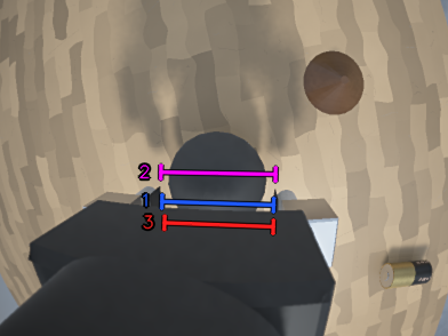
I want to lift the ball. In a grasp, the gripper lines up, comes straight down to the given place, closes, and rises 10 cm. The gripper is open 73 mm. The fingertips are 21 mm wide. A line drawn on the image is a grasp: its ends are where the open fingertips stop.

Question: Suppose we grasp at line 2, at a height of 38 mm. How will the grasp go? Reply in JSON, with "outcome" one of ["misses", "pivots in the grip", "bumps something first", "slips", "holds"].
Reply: {"outcome": "holds"}
